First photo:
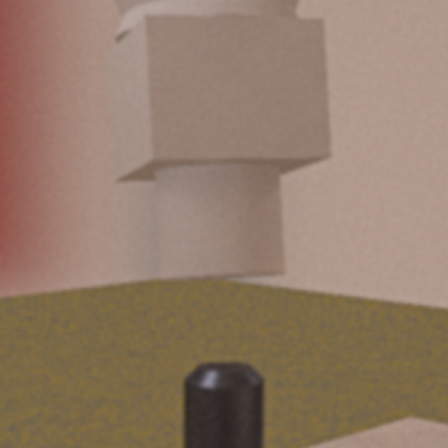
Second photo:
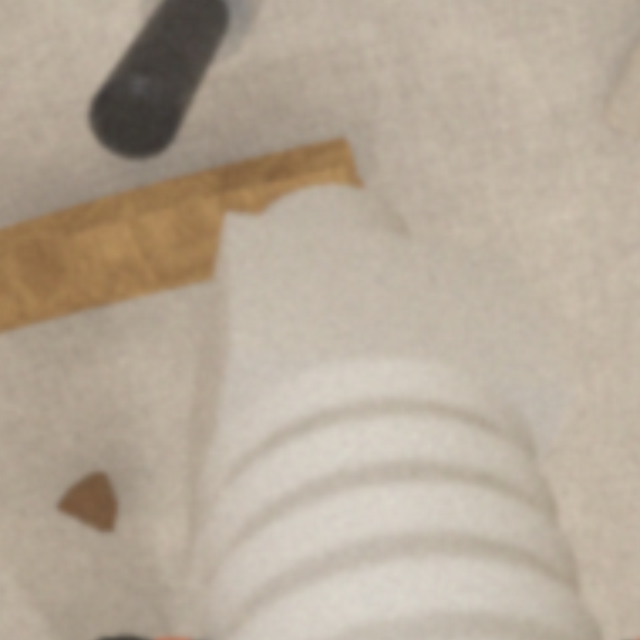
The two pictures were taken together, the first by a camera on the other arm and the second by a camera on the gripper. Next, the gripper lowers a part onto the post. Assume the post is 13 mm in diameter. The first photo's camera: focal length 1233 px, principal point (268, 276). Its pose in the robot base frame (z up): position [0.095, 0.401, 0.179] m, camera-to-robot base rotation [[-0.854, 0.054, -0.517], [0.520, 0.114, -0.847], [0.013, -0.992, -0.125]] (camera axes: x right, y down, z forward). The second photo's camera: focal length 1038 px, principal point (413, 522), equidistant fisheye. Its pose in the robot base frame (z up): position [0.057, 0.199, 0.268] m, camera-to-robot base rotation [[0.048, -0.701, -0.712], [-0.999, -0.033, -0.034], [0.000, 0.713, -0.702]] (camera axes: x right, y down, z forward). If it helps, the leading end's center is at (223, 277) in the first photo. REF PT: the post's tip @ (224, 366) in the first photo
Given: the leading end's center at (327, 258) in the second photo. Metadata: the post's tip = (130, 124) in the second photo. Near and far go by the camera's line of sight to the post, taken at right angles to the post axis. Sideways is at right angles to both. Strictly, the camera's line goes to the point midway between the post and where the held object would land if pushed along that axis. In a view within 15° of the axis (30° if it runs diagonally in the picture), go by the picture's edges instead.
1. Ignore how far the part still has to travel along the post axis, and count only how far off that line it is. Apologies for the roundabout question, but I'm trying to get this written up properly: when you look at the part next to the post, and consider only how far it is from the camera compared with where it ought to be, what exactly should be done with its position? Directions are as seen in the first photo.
Move it closer to the camera

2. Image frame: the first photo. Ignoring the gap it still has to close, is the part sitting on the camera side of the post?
No

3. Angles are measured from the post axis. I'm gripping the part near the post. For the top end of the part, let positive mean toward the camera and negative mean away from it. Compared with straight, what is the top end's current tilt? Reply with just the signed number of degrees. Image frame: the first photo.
-9

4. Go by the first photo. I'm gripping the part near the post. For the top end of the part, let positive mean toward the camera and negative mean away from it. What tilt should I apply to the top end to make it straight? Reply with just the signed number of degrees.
9

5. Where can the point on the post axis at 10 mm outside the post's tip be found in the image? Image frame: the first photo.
(225, 304)

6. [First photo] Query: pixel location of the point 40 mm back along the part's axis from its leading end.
(211, 60)

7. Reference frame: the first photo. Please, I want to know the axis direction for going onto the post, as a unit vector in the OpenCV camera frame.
[-0.01, 0.99, 0.13]

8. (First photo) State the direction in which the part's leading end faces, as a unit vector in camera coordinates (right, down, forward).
[0.05, 1.00, -0.02]

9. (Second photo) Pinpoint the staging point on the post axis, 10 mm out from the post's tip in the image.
(112, 155)

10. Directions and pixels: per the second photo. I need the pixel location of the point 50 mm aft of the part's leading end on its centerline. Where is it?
(378, 537)

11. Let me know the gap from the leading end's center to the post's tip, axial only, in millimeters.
10.3 mm

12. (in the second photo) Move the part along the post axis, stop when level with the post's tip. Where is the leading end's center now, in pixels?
(332, 221)

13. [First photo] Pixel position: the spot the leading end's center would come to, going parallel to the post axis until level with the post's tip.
(222, 333)

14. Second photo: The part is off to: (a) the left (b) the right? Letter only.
b

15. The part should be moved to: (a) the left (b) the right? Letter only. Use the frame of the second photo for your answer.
a
